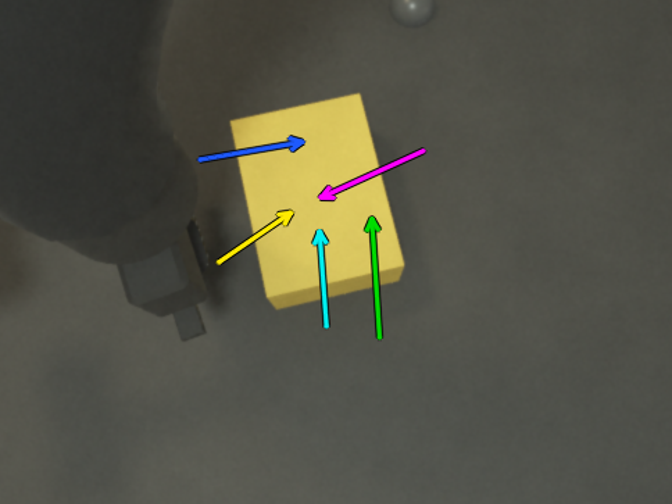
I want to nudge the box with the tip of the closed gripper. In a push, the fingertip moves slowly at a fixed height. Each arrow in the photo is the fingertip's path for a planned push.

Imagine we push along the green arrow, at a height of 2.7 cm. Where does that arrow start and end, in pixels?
From (379, 337) to (371, 218)

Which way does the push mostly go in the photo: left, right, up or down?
up

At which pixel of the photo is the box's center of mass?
(317, 203)

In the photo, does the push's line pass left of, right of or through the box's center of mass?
Right of it

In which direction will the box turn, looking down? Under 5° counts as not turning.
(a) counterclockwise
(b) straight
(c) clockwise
a
